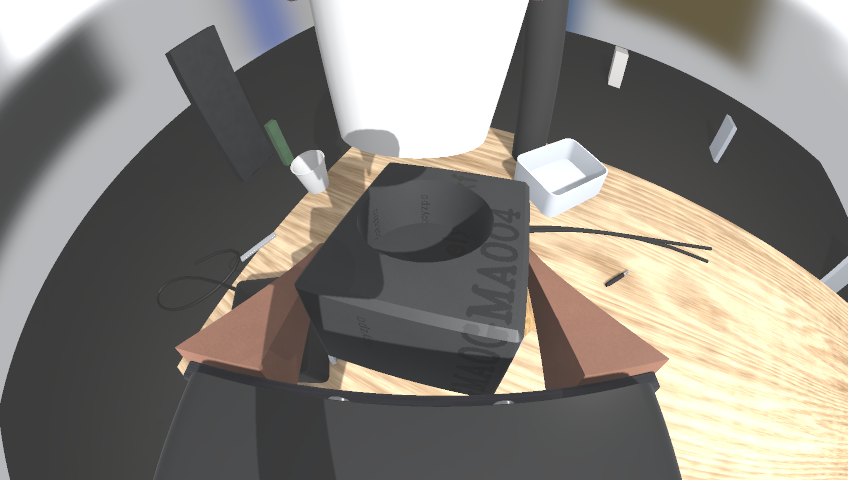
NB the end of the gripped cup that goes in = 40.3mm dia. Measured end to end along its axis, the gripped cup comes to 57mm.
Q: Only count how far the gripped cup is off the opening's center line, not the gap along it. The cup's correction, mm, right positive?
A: 3.5 mm
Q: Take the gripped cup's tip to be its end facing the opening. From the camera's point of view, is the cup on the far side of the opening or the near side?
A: The near side
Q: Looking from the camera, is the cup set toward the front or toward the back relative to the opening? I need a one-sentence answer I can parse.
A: It is set toward the front.
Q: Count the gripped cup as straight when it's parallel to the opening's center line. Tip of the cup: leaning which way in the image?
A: Left
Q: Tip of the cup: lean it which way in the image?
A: Right
